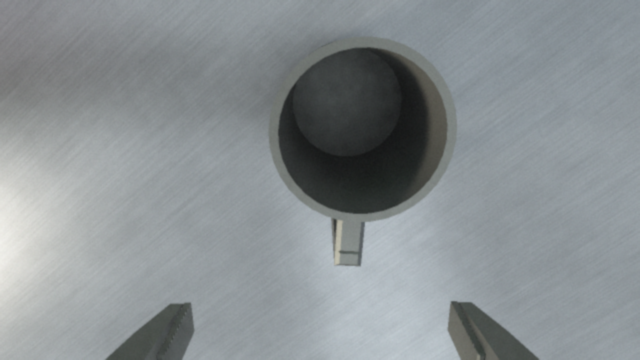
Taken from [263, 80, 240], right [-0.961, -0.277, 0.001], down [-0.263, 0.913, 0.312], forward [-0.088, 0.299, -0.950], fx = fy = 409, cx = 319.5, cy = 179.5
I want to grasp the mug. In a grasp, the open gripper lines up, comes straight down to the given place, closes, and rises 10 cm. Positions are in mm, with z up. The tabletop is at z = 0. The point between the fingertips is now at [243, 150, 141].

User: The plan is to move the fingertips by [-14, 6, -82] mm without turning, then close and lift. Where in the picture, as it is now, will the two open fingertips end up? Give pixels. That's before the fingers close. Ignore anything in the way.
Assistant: [269, 226] and [420, 225]

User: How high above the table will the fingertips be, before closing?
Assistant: 59 mm

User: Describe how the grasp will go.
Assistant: It's held firmly, and lifts cleanly.
